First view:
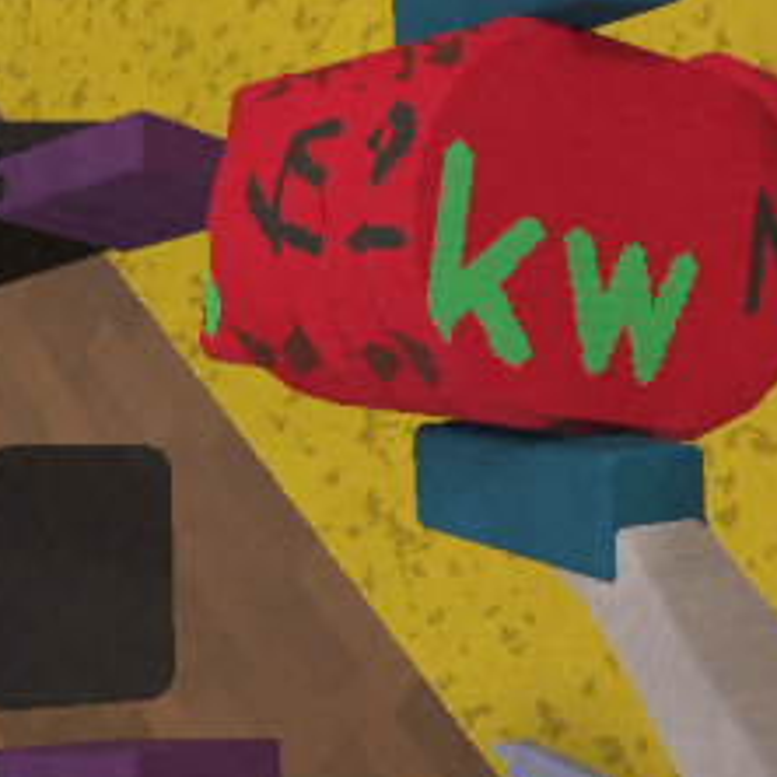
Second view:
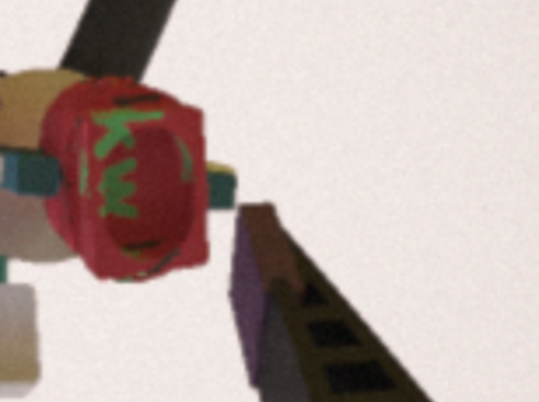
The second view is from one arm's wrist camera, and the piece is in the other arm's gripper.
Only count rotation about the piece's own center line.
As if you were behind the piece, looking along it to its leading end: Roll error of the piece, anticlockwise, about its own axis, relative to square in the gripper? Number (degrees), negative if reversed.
-11

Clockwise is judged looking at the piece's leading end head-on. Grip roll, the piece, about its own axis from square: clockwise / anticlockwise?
Anticlockwise

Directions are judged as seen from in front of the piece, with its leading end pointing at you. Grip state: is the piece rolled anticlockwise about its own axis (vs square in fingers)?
Yes

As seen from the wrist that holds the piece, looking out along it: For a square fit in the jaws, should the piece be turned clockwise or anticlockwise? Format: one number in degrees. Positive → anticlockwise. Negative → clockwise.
+11
